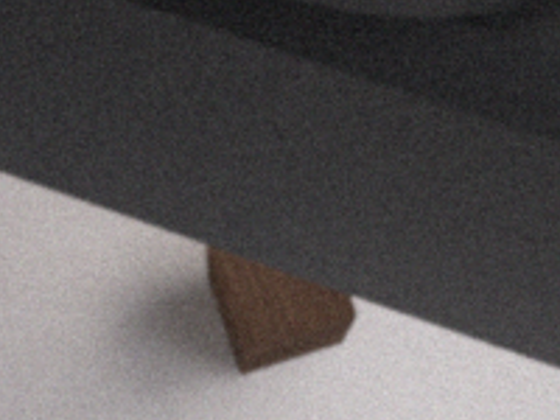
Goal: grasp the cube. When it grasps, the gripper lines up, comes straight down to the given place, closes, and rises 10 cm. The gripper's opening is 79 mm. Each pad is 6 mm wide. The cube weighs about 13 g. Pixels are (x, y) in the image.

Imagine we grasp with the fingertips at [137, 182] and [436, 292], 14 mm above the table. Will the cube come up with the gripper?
No
